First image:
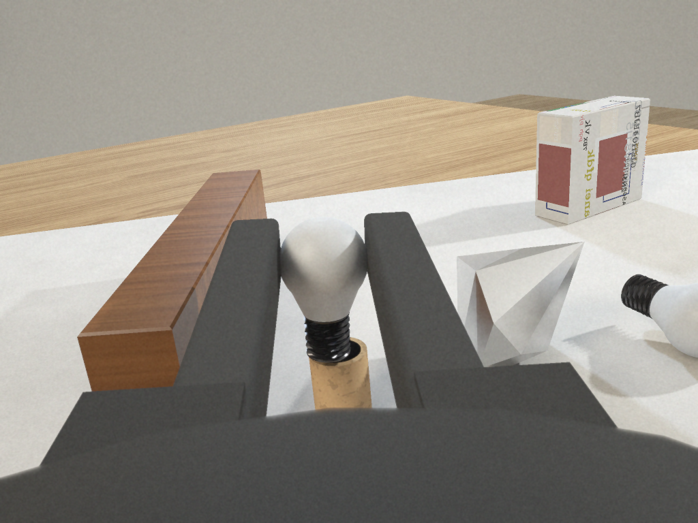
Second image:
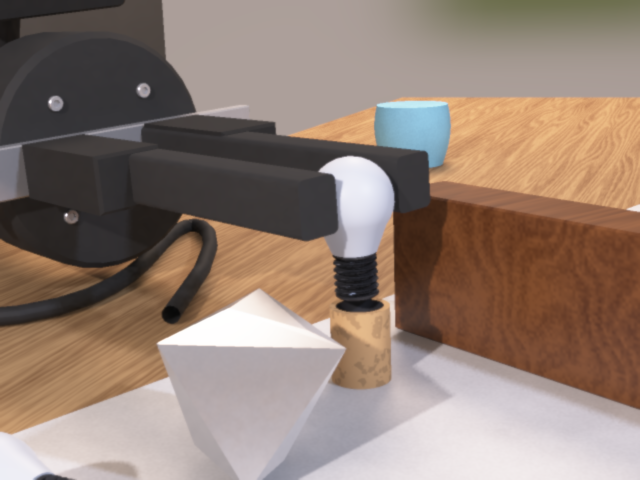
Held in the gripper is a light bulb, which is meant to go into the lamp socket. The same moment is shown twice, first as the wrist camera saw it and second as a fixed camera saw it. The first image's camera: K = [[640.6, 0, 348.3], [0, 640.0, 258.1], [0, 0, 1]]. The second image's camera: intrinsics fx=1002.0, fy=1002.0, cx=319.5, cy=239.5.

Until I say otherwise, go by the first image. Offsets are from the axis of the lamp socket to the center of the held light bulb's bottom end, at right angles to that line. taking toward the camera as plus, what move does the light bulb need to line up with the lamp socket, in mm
-3.3 mm
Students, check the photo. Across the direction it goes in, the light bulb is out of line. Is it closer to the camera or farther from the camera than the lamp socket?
Closer
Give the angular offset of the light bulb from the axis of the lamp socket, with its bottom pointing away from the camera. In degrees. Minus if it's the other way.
0
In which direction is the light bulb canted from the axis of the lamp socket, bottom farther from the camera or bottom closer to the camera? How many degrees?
0 degrees
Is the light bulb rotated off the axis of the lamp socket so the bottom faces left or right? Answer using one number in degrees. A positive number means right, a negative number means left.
-3
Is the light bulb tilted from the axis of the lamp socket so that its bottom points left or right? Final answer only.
left
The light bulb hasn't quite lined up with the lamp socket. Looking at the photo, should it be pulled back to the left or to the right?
It should be pulled back to the right.
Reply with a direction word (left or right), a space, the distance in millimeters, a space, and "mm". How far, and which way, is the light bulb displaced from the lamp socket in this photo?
left 2.4 mm
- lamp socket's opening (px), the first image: (337,350)
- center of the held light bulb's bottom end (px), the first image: (328,352)
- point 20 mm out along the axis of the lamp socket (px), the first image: (330,282)
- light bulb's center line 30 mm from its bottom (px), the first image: (322,245)
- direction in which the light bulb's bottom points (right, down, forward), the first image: [0.04, 0.93, 0.37]
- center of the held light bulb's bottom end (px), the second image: (357,294)
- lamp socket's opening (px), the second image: (359,305)
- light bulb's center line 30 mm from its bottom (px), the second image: (350,183)
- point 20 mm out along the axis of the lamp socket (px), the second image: (357,230)
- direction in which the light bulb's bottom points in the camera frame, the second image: [0.07, 0.96, 0.26]
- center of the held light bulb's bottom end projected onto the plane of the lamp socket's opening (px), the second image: (357,300)
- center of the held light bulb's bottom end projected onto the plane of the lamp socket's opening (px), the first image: (329,357)
